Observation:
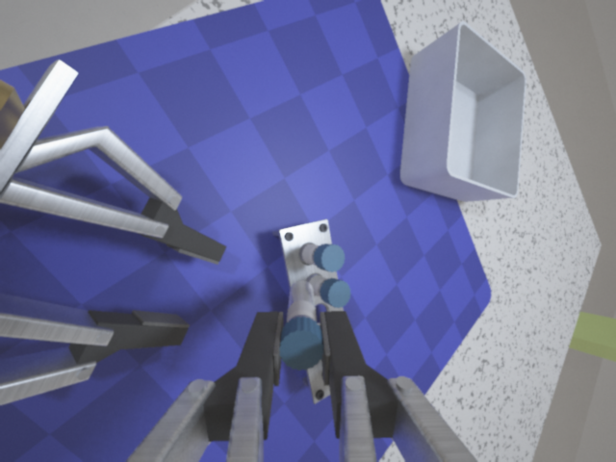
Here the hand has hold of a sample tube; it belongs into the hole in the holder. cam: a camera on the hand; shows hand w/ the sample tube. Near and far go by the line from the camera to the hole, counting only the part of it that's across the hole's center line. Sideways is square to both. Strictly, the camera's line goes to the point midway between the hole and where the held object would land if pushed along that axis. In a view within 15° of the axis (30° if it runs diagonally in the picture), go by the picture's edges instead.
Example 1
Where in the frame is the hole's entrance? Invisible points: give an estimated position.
[320, 314]
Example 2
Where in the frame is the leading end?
[301, 290]
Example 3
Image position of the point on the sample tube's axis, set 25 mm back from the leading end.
[301, 311]
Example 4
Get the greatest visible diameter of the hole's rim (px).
20 px
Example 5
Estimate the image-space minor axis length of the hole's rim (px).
16 px
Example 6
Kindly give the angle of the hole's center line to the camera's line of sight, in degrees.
36°
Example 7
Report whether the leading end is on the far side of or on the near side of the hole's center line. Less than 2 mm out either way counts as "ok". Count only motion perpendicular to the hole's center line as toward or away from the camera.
near side
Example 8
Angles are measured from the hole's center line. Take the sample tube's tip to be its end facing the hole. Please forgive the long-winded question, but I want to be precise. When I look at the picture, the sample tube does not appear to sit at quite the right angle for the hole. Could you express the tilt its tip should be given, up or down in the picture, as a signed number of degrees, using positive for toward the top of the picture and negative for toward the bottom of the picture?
-22°
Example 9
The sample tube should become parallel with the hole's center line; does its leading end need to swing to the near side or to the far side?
near side
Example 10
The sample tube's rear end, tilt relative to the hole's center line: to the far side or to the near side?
near side
